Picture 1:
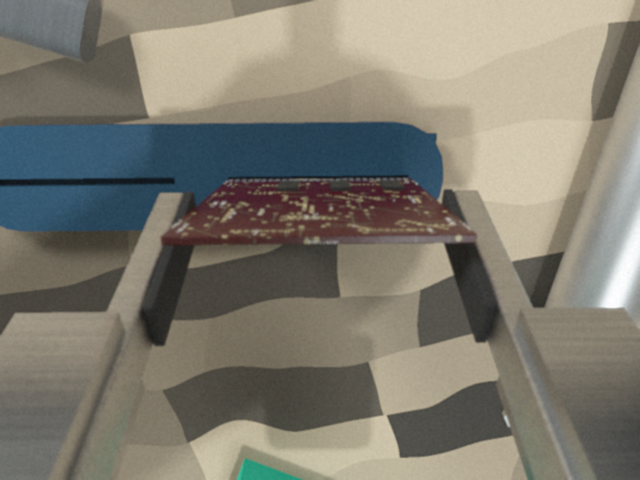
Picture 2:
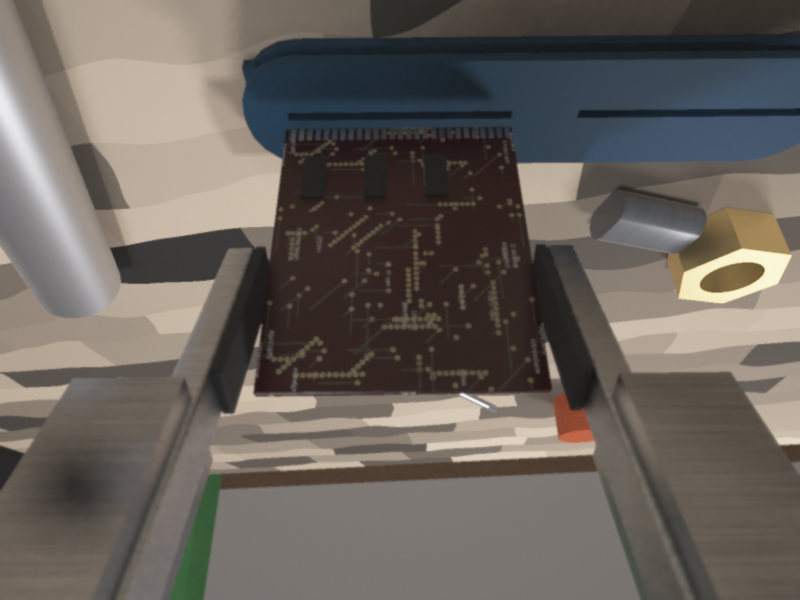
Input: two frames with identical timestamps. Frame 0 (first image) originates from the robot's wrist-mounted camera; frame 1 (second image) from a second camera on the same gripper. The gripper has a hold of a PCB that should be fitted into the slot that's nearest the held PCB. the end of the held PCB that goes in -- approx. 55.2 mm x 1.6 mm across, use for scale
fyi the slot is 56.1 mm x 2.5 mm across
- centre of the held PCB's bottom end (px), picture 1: [319, 181]
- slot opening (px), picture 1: [318, 179]
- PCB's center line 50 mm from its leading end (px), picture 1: [318, 217]
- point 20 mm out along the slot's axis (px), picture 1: [318, 190]
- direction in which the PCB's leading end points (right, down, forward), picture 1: [0.00, -0.26, 0.97]
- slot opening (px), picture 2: [399, 115]
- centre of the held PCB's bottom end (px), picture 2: [398, 129]
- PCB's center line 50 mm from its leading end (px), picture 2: [401, 307]
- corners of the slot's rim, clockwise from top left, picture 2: [286, 112], [512, 110], [511, 118], [288, 120]
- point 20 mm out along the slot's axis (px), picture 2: [400, 176]
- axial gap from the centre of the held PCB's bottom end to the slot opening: 4.6 mm
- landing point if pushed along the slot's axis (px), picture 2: [398, 116]
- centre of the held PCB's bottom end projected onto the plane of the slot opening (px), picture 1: [319, 179]
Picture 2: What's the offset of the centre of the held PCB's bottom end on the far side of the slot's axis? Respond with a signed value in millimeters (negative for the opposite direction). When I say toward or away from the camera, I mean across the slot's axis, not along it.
0.2
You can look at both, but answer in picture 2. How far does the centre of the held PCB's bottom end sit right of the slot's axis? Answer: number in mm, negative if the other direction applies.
-0.3
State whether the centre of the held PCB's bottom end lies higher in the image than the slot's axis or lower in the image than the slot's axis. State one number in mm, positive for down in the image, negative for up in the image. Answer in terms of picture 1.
-0.2
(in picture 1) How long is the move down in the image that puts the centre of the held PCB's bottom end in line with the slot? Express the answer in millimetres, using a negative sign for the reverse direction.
0.2
